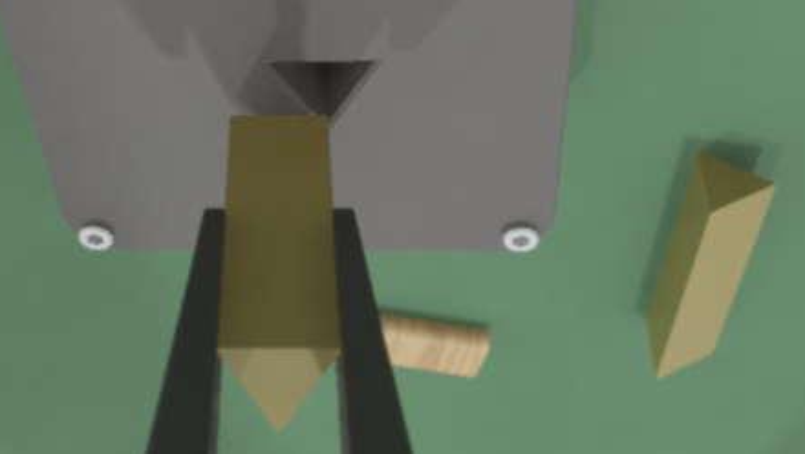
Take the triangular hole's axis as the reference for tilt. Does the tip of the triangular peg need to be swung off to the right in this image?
Yes.

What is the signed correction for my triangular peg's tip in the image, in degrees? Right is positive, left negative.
3°

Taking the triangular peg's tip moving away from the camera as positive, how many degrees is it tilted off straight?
17°

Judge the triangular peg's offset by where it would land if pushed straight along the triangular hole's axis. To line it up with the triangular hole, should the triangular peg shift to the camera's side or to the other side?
the camera's side

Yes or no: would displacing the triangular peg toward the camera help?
Yes

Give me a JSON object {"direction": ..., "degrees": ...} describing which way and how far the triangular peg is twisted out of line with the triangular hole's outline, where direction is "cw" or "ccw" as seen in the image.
{"direction": "cw", "degrees": 4}

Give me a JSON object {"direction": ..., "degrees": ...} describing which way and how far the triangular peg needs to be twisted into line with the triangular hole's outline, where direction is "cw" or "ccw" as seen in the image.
{"direction": "ccw", "degrees": 4}

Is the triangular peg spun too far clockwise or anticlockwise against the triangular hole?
clockwise

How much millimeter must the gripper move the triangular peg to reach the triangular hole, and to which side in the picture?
5.9 mm to the right

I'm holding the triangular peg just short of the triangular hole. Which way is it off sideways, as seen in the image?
Left.

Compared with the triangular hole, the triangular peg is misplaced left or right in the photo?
Left
